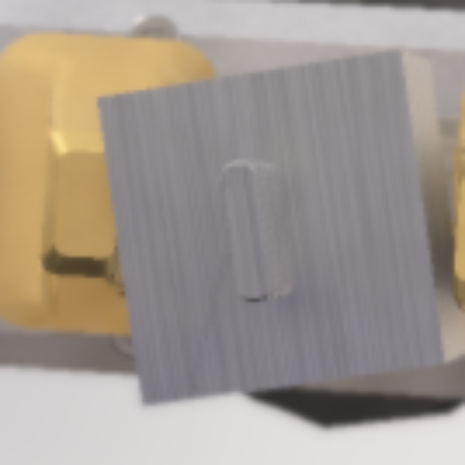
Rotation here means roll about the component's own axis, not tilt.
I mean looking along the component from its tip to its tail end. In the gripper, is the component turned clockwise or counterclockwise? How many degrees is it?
Counterclockwise, 12.1°
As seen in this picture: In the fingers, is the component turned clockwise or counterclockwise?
Counterclockwise
